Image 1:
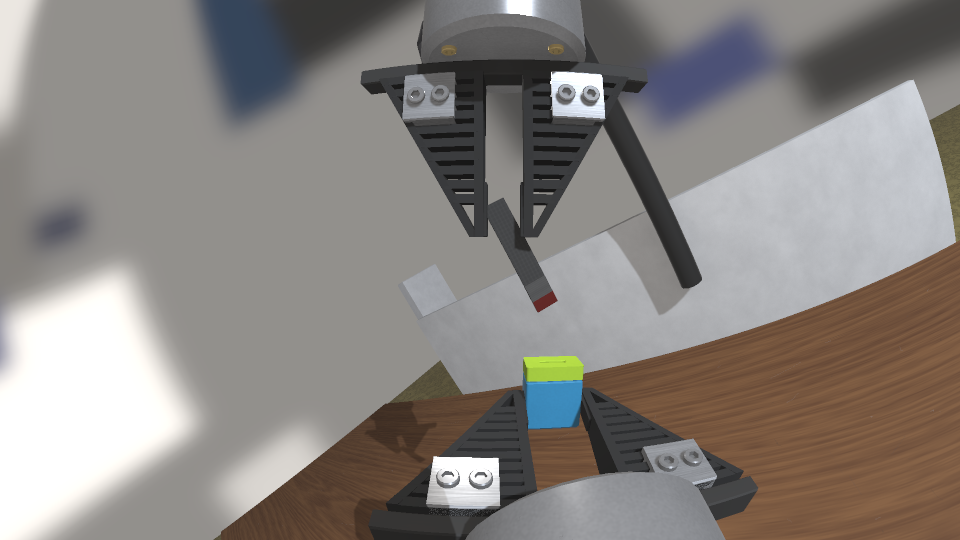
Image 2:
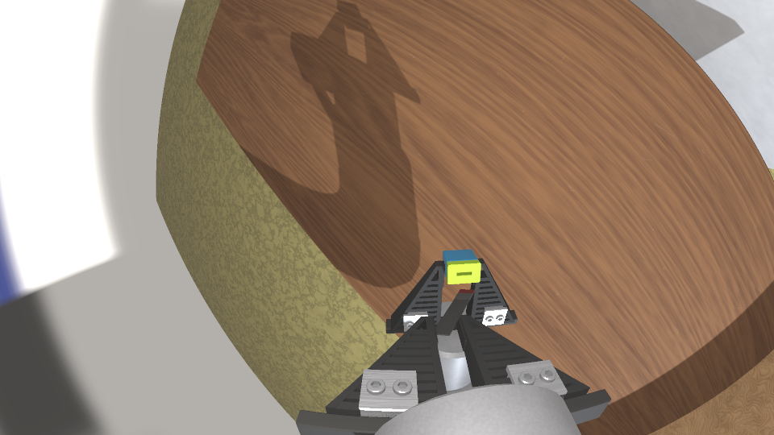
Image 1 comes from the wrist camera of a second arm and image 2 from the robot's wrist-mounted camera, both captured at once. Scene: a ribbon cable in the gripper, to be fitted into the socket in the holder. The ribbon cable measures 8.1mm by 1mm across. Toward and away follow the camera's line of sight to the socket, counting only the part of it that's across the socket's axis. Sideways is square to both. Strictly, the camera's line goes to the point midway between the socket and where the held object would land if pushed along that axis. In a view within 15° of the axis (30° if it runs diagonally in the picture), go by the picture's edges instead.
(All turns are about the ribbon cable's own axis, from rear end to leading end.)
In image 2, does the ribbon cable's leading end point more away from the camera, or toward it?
Away
